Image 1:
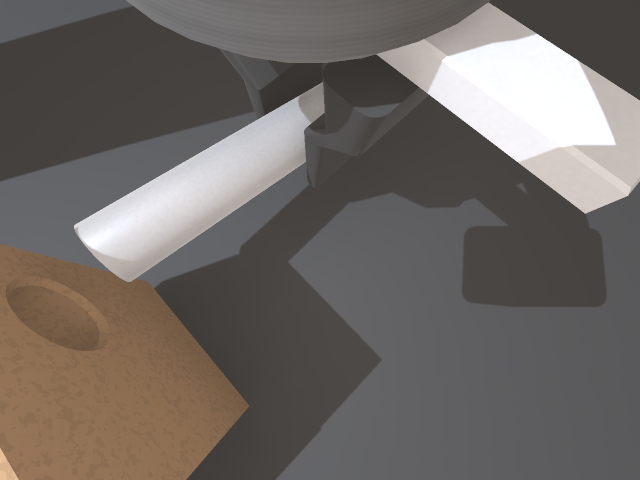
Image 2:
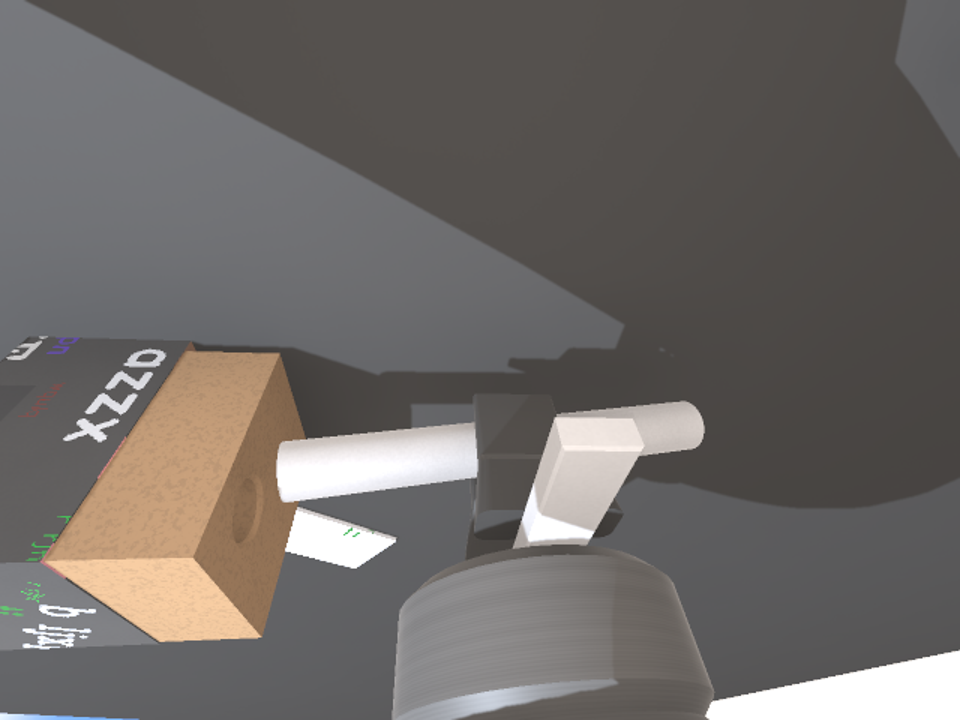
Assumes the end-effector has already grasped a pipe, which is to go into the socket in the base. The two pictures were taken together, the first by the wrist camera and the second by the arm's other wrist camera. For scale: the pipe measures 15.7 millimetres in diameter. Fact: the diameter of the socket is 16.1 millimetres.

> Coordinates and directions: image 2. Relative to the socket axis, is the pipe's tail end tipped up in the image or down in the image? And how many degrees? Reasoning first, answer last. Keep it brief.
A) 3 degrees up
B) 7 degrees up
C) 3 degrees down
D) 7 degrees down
Tip at (283, 471)
50 mm back along its center line: (469, 450)
If it were straight, that would be at (473, 471)
The difference has a component of 22.4 px up in the image
At about 3.62 px/mm, that's 22.4 / 3.62 = 6.2 mm
Its tail end leans asin(6.2 / 50) = 7° that way, so its tip points down in the image
Answer: B

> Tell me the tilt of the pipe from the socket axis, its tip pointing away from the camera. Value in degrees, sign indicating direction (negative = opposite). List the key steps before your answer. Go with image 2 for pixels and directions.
If it were straight, the pipe would be seen about 72° from end-on
It's seen about 78° from end-on
Its tail end leans 78 - 72 = 6° farther from the camera, so its tip points closer to the camera
Answer: -6

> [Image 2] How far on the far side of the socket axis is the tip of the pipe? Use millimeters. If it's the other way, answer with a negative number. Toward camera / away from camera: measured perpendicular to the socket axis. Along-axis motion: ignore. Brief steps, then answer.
Image 2: tip at (283, 471), socket at (249, 510)
Image 1: tip at (104, 254), socket at (64, 312)
Let g be the gap along the axis, d the offset away from image 2's camera, and s the offset downward in image 2
s ≈ -9.7 mm
In image 2 it looks 6.8 mm out along the axis: 0.93 g + 0.36 d + 0.01 s = 6.8
In image 1 it looks -4.1 mm across the axis (down is positive): 1.0 d - 0.03 s = -4.1
Solving: g = 9.1 mm, d = -4.4 mm
Answer: -4.4

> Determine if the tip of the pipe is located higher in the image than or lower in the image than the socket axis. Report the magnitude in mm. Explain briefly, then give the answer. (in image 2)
Tip at (283, 471), socket at (249, 510)
Gap along the axis ≈ 9.2 mm
Pushed straight in, it lands at (247, 471)
Its miss has a component of 38.6 px up in the image
Scale that way ≈ 4.0 px/mm
Offset = 38.6 / 4.0 = 9.6 mm
Answer: Higher, 9.6 mm
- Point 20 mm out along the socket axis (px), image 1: (153, 240)
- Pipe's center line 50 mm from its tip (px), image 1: (281, 142)
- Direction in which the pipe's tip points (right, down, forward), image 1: [-0.72, 0.61, -0.33]
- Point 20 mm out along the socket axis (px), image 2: (327, 509)
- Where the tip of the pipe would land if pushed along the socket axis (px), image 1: (67, 283)

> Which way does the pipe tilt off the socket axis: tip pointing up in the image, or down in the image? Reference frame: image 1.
Up

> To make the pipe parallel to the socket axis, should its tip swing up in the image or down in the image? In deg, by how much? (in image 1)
Down, 6 degrees
